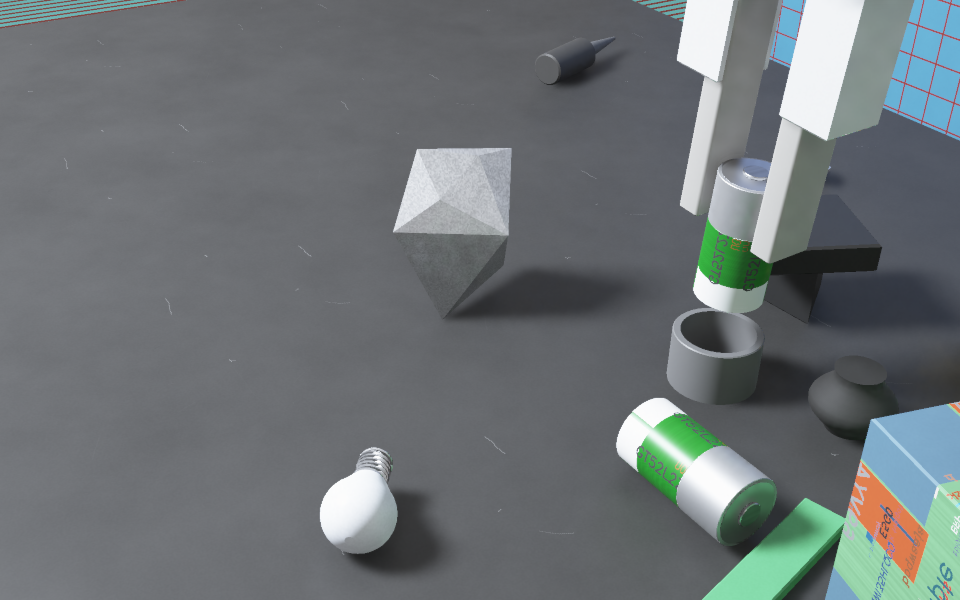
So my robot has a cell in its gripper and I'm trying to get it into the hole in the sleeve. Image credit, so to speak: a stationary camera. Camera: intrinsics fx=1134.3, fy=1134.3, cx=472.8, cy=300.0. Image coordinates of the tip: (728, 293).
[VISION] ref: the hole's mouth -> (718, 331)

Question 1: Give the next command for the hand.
Swing the cell's back end 3 degrees left and 2 degrees away from the camera, pivoting on its tip. Move the cell 1 mm left and 2 mm away from the camera. Then slide it straight in.
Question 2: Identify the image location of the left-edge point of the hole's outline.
(680, 325)
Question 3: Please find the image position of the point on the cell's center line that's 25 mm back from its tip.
(741, 236)
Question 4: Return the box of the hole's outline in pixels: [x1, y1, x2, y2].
[680, 311, 757, 353]
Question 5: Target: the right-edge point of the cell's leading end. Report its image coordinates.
(763, 300)
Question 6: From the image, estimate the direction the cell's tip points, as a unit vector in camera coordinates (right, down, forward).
[-0.06, 0.82, 0.57]
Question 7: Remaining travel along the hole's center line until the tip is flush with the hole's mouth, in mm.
18 mm
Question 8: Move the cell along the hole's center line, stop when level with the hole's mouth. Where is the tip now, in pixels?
(721, 334)
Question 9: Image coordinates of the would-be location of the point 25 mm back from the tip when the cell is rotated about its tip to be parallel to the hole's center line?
(737, 234)
